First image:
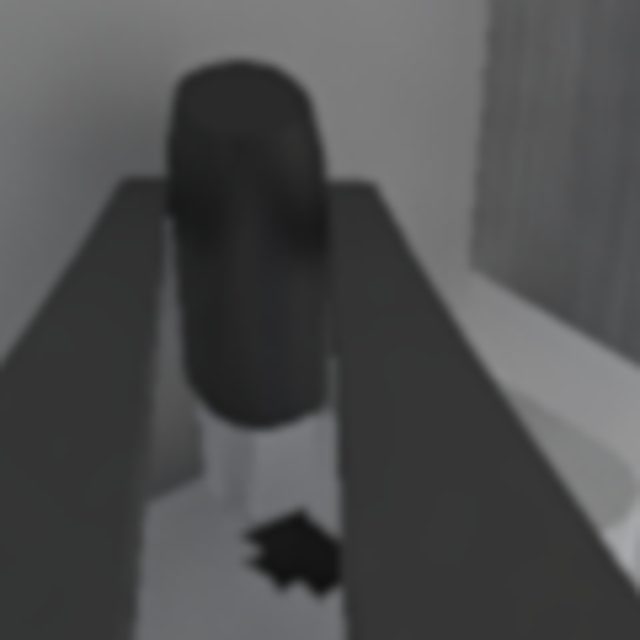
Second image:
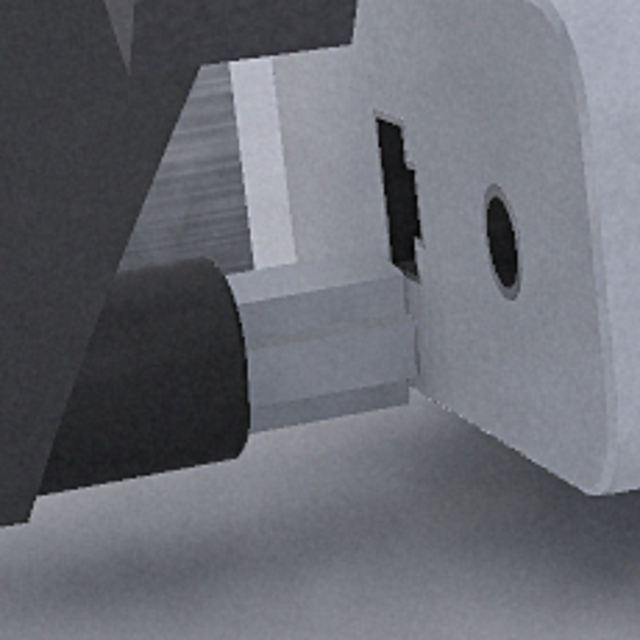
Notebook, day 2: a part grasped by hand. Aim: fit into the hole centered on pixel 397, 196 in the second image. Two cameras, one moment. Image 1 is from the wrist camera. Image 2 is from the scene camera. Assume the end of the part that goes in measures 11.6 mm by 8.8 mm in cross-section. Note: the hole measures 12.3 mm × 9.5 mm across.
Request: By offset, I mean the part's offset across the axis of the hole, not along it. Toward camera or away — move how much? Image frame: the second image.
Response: 5 mm toward the camera.
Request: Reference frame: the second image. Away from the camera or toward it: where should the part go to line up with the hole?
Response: Toward it
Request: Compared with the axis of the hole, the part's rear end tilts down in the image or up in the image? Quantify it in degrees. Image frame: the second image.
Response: 0.3 deg down
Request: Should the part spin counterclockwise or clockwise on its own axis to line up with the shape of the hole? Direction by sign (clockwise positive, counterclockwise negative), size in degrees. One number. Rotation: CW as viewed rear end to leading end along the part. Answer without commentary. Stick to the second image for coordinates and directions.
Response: -11.4
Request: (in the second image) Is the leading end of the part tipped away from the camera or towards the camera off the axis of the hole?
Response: away
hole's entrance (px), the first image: [308, 552]
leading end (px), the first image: [261, 482]
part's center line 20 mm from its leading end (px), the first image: [254, 345]
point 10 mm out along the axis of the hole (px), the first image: [309, 483]
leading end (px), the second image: [395, 325]
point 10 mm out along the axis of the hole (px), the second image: [280, 216]
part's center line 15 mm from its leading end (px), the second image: [224, 357]
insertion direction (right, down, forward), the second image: [0.97, -0.18, 0.14]
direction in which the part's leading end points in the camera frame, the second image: [0.96, -0.19, 0.19]
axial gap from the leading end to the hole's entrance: 1 mm
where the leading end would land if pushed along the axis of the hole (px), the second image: [402, 324]
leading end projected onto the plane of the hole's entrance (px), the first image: [261, 486]
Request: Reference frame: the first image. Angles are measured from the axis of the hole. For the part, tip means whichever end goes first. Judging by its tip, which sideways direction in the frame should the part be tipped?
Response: Left
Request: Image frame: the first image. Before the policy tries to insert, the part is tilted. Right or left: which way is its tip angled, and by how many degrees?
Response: Right, 2.0 degrees
